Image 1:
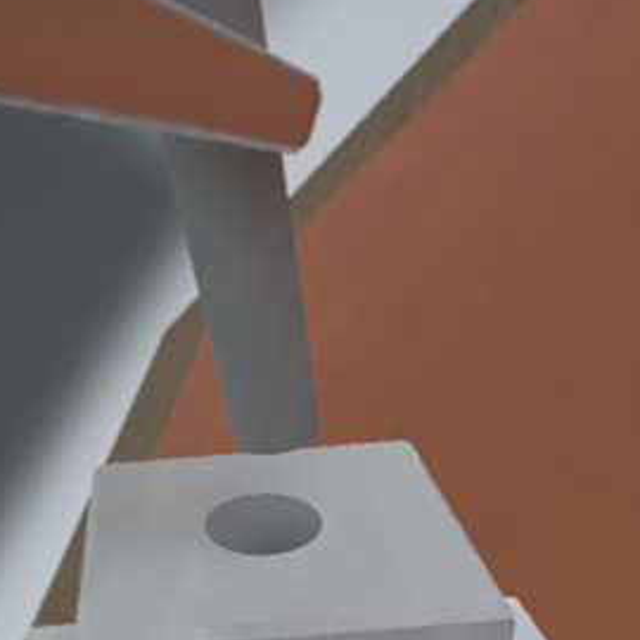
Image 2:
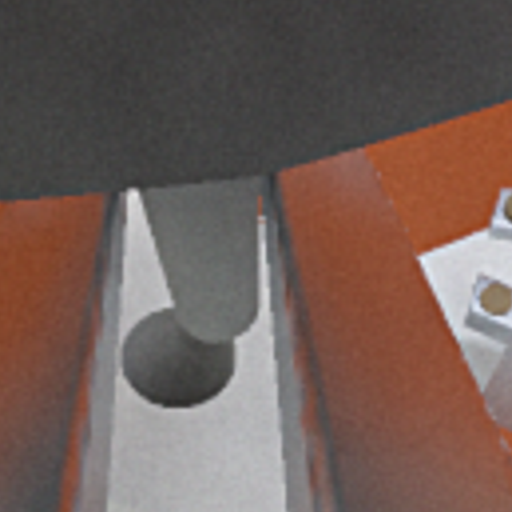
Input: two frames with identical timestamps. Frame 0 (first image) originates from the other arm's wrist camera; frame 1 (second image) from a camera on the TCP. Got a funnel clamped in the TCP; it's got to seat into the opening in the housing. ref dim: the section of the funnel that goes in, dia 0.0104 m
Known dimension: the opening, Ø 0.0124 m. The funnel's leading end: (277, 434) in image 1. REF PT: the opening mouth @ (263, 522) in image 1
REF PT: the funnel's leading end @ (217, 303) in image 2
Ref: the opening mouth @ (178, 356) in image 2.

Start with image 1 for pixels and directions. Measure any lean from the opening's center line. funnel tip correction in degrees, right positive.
-8

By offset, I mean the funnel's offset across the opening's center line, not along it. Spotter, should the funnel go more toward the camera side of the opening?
No

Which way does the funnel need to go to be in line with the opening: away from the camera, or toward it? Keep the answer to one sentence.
It needs to go away from the camera.

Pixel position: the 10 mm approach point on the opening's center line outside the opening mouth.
(260, 437)

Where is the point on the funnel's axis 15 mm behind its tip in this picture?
(248, 284)

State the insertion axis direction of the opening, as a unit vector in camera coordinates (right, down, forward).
[0.06, 0.89, 0.45]

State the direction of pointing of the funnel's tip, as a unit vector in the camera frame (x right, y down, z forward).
[0.21, 0.88, 0.44]

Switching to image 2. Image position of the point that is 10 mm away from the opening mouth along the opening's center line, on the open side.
(177, 312)

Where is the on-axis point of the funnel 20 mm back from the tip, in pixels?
(203, 214)

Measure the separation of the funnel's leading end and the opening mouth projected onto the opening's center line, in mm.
12.1

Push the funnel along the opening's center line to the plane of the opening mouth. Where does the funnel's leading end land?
(215, 357)

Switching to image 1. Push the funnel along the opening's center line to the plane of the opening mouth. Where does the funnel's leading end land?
(280, 540)

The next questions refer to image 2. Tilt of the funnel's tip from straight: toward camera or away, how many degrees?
Away, 7°

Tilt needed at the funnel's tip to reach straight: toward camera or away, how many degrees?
Toward, 7°
